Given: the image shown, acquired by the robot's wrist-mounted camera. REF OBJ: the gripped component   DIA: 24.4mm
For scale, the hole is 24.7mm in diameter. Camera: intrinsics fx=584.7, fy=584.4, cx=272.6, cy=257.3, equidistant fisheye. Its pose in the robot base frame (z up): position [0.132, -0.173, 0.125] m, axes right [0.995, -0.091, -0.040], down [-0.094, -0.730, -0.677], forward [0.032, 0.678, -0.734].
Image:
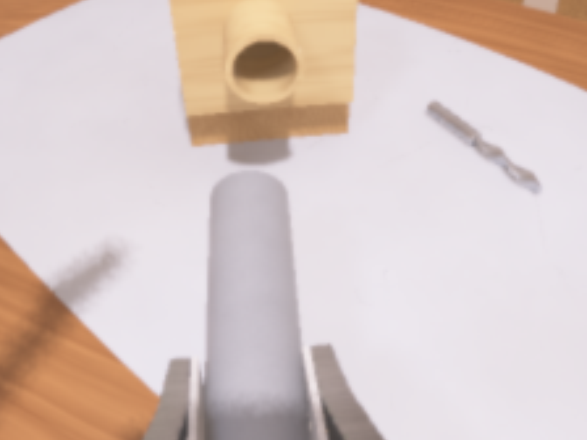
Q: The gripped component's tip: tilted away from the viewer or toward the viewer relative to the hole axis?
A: Toward

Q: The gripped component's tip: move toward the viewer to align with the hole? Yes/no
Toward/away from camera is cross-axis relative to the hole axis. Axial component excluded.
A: Yes

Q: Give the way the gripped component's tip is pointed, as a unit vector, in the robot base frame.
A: [0.05, 1.00, 0.05]

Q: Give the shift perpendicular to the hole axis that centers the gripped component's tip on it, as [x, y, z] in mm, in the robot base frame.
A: [10.1, 0.0, 13.5]
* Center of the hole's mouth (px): (265, 69)
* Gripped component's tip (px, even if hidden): (249, 195)
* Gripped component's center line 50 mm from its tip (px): (253, 330)
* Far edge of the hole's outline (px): (268, 97)
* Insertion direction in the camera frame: [-0.09, -0.73, 0.68]
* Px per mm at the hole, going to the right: 2.7
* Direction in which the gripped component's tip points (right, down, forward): [-0.05, -0.77, 0.64]
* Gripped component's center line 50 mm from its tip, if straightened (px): (261, 324)
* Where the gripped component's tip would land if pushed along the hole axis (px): (240, 102)
